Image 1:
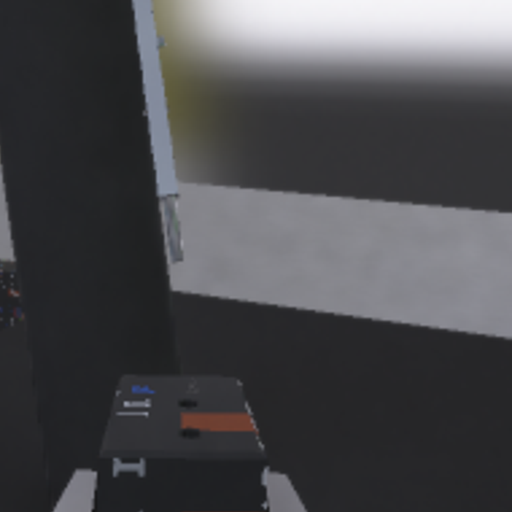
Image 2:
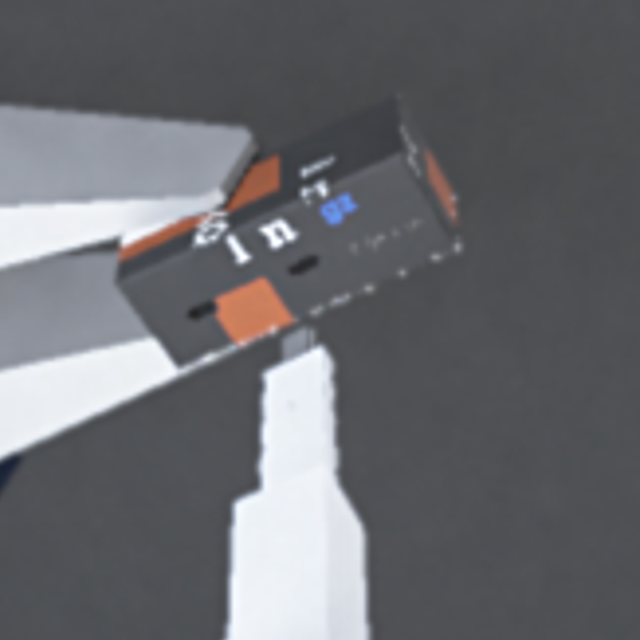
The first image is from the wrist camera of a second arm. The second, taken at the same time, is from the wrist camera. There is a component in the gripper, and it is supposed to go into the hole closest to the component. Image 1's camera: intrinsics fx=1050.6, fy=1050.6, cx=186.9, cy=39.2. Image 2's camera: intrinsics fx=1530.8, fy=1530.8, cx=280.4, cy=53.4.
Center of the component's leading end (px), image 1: (177, 261)
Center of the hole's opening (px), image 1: (188, 403)
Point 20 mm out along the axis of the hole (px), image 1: (191, 236)
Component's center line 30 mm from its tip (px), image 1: (146, 28)
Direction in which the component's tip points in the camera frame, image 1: [0.14, 0.97, -0.22]
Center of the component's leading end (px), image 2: (298, 336)
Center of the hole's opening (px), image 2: (304, 266)
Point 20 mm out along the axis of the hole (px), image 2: (304, 362)
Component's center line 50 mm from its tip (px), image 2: (299, 592)
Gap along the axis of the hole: 1.69 cm
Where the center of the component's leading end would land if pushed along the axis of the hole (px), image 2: (298, 257)
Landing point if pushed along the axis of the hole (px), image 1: (175, 403)

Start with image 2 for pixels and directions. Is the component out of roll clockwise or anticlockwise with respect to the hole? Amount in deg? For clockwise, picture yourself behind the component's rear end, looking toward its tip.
Hard to tell from this view: somewhere between 17 deg clockwise and 13 deg anticlockwise. I'd look again from closer, or from another side.

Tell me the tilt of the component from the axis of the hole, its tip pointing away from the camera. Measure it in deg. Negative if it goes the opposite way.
10

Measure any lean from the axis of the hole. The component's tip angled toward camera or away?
away

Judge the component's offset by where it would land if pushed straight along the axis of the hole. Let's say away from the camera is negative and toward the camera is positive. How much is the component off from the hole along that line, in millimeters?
+1.4 mm

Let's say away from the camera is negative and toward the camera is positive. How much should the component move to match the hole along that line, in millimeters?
-1.4 mm
